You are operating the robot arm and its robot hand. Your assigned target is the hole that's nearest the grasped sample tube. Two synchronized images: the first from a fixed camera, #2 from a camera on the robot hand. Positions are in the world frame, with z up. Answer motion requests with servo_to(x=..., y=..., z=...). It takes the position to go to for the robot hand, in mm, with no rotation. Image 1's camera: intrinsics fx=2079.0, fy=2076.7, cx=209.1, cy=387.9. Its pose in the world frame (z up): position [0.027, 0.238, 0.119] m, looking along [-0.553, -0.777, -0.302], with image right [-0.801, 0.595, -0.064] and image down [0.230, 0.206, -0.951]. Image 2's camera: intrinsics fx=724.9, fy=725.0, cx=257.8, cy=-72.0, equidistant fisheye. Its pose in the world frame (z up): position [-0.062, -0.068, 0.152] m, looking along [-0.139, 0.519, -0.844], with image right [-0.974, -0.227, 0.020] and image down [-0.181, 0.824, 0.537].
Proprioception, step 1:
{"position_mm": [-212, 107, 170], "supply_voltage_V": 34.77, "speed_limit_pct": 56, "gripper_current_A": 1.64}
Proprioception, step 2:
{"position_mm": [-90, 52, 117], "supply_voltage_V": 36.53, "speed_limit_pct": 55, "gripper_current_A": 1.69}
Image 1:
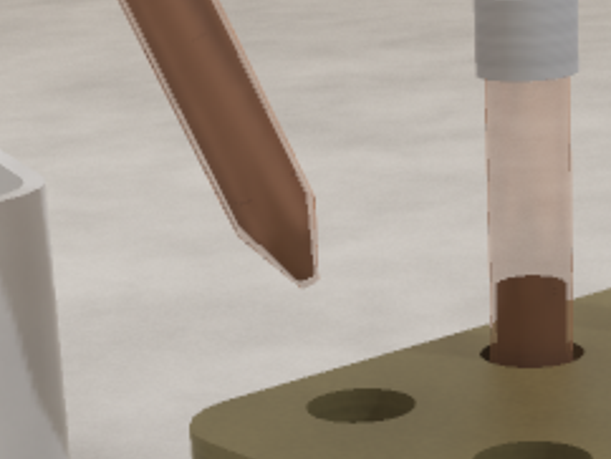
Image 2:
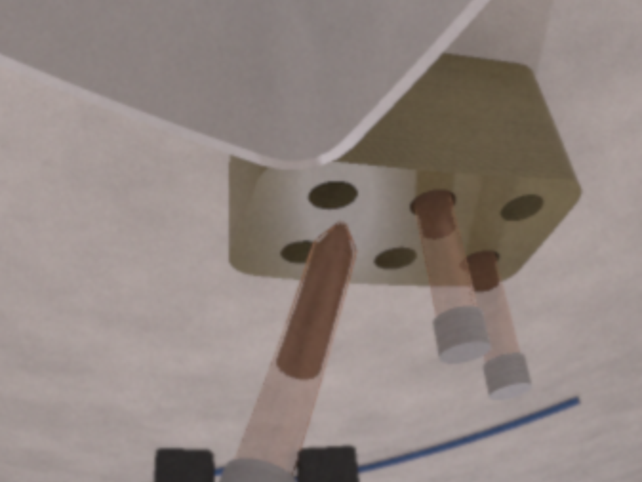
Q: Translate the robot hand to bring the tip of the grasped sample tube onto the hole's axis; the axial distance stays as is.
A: servo_to(x=-91, y=59, z=117)

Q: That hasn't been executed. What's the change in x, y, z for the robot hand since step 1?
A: [122, -55, -53]

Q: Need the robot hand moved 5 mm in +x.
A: servo_to(x=-85, y=52, z=117)
